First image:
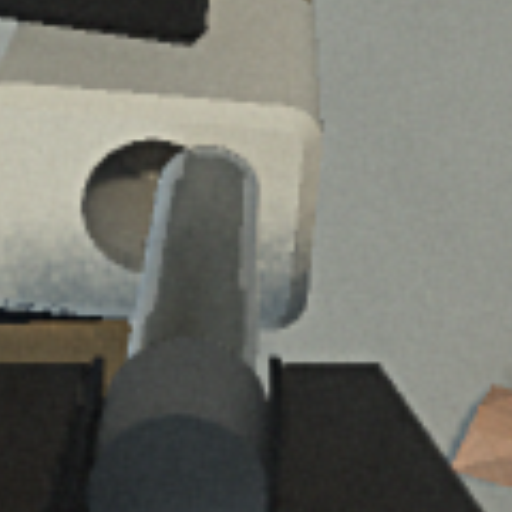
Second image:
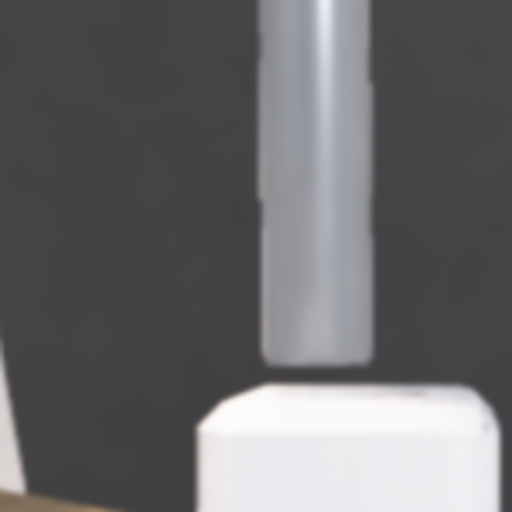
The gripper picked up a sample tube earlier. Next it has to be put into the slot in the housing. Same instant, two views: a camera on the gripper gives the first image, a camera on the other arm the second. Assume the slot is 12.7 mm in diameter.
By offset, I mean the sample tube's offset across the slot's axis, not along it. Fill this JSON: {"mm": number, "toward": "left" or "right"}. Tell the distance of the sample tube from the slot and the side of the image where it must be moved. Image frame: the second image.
{"mm": 2, "toward": "right"}
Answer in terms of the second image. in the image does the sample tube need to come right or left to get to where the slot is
right
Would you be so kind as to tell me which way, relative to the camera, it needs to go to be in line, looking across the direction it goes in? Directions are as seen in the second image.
Toward the camera
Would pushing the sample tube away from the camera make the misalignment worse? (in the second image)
Yes
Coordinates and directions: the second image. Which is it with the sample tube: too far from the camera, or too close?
Too far from the camera, 5 mm.
